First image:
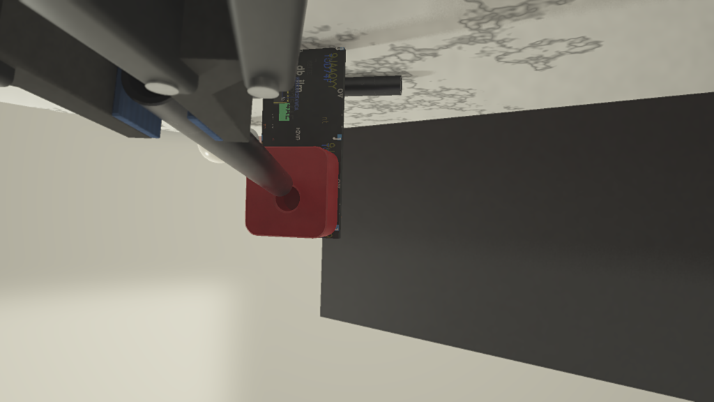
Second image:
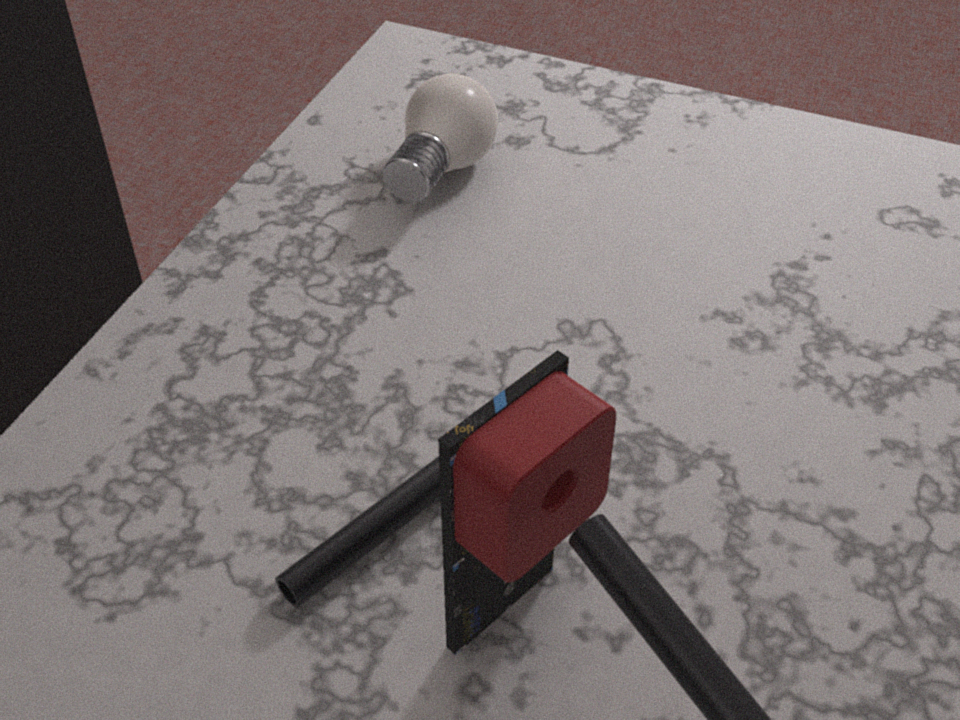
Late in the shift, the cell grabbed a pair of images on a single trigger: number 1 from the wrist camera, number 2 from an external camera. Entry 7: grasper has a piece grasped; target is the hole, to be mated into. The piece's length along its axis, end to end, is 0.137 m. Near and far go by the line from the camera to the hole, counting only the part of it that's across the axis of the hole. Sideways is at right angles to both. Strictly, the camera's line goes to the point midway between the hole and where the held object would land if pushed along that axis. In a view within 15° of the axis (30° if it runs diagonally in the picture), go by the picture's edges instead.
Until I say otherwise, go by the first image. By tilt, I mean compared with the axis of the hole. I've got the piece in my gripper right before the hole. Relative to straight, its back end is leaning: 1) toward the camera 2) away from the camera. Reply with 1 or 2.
1

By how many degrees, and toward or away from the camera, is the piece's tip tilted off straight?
11 degrees, away from the camera.

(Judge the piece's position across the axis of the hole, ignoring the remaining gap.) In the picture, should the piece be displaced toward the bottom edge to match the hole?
Yes

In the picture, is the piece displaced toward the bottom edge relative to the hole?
No

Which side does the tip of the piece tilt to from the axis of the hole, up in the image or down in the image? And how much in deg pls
down, 7 deg
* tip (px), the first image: (279,183)
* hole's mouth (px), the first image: (286,198)
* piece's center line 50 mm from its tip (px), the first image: (256,163)
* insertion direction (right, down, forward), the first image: [0.21, 0.01, 0.98]
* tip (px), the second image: (586,529)
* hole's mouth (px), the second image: (560,491)
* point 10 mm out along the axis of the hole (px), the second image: (585,510)
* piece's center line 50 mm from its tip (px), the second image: (693,662)
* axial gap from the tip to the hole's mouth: 11.7 mm
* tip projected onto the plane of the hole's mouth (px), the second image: (558,507)
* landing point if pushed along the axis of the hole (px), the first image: (287,184)

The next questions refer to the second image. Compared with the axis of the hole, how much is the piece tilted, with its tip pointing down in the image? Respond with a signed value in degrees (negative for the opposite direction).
-13
